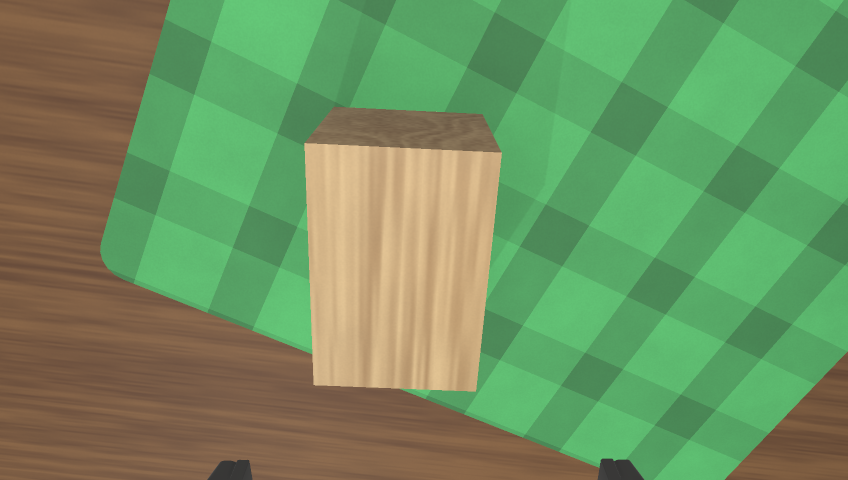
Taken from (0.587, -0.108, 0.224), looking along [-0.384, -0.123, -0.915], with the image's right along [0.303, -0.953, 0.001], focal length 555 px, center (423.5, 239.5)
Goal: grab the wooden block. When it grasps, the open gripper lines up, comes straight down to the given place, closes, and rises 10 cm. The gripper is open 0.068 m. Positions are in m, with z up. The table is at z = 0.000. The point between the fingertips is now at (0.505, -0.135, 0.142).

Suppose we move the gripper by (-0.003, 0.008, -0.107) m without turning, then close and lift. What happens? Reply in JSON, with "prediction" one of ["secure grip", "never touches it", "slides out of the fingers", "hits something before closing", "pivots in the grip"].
{"prediction": "secure grip"}

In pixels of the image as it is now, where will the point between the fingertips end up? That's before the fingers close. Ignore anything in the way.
(400, 248)
